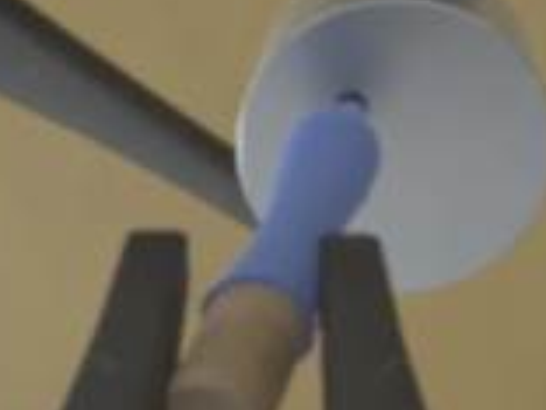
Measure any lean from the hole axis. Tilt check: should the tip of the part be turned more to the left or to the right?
left
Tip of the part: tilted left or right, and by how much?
Right by 8°
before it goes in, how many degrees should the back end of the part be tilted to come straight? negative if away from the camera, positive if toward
+6°
